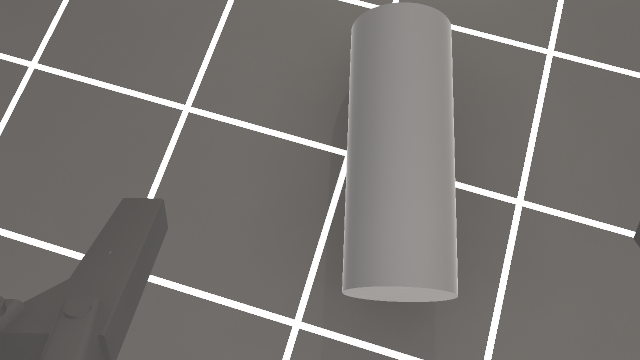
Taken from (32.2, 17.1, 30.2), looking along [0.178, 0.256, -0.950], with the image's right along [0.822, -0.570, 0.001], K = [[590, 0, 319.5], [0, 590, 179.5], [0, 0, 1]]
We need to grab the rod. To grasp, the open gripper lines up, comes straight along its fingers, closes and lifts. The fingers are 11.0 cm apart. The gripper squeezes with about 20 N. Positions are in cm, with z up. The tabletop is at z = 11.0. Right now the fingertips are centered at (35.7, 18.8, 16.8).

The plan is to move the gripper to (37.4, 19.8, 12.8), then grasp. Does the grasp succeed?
Yes.

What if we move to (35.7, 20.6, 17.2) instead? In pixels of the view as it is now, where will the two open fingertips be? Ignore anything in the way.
(124, 150) and (592, 160)

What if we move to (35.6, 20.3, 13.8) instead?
(163, 203) and (545, 211)

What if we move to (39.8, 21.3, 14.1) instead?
(267, 98) and (634, 105)

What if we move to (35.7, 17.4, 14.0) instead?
(217, 281) and (621, 290)

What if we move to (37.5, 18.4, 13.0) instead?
(257, 224) and (627, 232)

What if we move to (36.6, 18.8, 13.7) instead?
(221, 224) and (606, 232)
